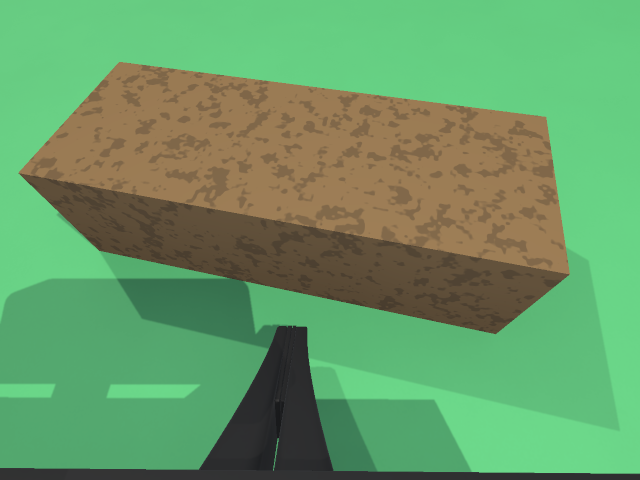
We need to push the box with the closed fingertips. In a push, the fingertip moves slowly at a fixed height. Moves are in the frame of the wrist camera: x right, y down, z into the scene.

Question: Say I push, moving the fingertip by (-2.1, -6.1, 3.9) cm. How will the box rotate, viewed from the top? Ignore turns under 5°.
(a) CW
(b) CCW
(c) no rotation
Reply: a

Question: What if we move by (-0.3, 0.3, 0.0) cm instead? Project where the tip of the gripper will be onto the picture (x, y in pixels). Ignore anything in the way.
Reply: (282, 352)

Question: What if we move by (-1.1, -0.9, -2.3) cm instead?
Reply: (238, 329)
